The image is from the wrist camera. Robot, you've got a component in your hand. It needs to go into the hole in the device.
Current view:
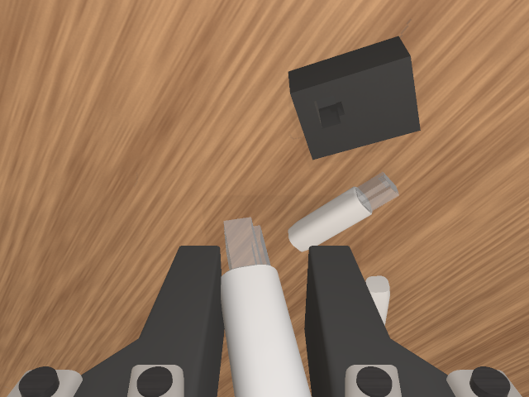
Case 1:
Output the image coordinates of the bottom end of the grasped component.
(238, 234)
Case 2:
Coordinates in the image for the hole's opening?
(327, 112)
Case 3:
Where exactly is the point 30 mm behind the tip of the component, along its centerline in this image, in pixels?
(261, 345)
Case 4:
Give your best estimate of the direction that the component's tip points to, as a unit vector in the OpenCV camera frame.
[-0.19, -0.67, 0.71]
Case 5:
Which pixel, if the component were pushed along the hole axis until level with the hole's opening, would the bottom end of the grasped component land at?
(246, 98)
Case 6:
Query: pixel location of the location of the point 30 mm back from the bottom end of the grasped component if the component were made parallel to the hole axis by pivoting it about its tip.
(231, 345)
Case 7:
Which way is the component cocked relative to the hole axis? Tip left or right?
left
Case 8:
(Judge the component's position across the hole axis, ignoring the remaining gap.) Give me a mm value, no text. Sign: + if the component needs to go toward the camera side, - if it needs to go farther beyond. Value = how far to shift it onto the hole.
-9
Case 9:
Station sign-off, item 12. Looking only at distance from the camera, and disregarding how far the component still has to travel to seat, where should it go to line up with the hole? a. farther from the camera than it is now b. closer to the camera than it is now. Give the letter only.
a
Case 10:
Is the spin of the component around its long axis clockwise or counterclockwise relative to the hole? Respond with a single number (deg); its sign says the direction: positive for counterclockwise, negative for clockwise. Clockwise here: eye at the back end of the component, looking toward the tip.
-19
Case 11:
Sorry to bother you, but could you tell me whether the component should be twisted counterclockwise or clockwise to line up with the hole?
Counterclockwise
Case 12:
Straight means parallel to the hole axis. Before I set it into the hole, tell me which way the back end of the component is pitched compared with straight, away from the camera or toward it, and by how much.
Away from the camera by 3°
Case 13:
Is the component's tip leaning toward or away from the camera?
It's leaning toward the camera.
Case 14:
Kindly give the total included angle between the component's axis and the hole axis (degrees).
11°
